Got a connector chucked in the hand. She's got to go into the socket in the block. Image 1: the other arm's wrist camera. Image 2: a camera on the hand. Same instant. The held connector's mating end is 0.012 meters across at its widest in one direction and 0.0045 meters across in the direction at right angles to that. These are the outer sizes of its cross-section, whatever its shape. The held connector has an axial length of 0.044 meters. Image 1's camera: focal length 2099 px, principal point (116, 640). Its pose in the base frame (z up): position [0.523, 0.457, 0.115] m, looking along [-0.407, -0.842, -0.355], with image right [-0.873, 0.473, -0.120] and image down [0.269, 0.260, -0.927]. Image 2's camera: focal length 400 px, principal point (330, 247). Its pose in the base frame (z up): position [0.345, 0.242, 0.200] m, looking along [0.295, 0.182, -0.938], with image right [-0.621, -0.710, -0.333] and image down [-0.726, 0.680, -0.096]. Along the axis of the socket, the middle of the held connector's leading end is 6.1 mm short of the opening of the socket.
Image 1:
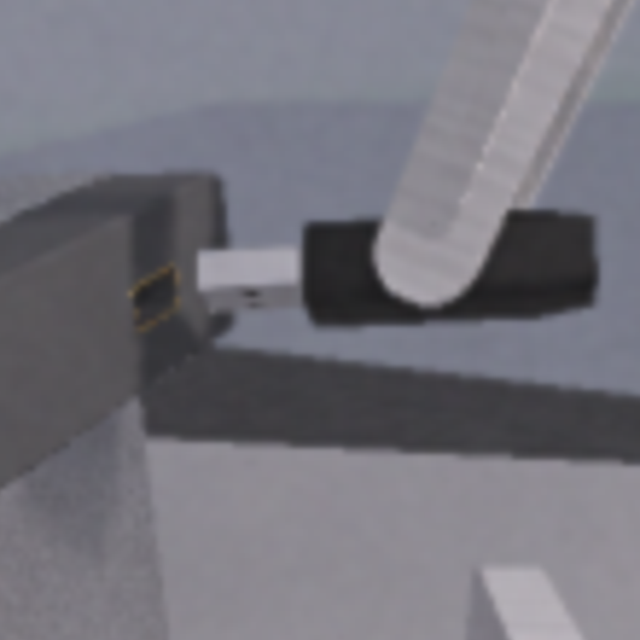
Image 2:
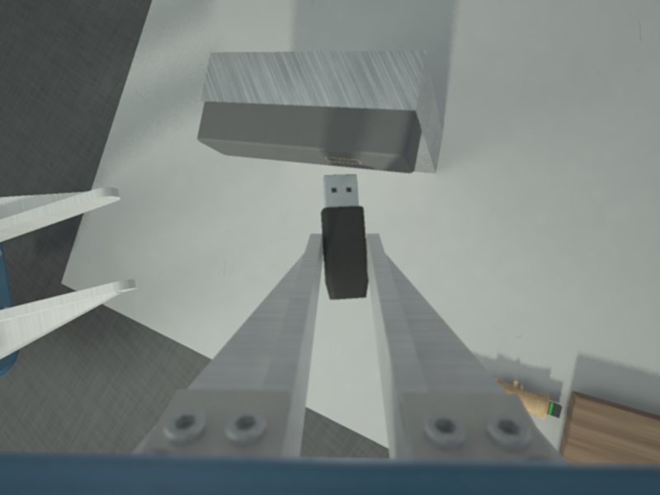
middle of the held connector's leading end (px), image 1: (203, 282)
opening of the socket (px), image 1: (155, 297)
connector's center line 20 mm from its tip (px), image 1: (378, 273)
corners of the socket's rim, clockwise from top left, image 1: (132, 290), (173, 266), (178, 305), (137, 330)
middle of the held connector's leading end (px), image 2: (339, 175)
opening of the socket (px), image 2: (343, 160)
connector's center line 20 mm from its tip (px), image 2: (343, 230)
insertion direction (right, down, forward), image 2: [0.18, -0.98, 0.03]
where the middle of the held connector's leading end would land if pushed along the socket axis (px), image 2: (342, 159)
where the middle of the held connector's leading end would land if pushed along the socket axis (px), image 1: (155, 284)
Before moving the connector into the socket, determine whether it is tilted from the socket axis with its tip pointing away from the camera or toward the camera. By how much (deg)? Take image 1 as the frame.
toward, 15 deg
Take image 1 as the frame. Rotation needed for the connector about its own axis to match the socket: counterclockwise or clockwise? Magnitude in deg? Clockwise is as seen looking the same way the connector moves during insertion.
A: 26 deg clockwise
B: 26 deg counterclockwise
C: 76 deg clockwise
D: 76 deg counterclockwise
B
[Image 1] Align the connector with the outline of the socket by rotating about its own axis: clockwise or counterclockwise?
counterclockwise
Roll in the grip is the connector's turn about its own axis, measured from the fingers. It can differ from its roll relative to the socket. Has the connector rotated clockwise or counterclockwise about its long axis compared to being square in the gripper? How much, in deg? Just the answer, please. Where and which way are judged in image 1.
clockwise, 8 deg
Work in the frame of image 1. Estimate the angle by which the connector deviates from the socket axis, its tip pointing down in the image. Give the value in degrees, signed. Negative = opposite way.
1
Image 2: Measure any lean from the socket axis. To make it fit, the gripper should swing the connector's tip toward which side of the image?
Right
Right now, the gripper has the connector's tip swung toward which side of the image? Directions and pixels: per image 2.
Left
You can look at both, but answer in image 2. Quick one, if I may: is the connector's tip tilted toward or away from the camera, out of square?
Away
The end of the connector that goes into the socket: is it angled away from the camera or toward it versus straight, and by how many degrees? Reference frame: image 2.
Away from the camera, 3°
